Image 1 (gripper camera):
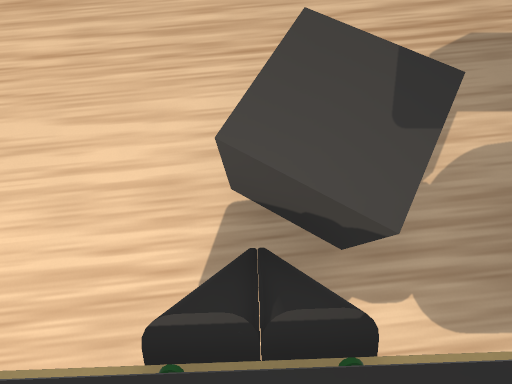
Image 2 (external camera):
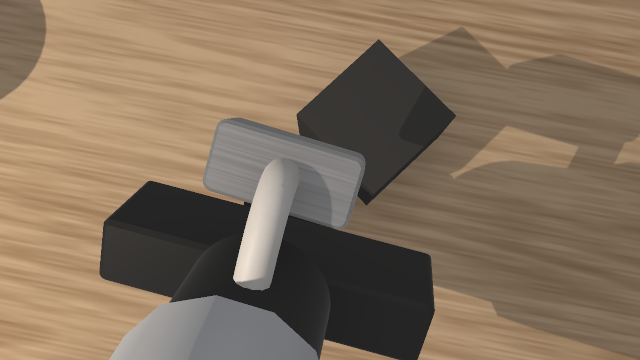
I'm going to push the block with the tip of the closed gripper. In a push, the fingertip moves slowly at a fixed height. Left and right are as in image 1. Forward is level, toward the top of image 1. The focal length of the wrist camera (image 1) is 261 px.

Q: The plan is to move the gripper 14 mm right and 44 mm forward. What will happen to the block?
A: It slides, and turns clockwise by about 15° (seen from above).
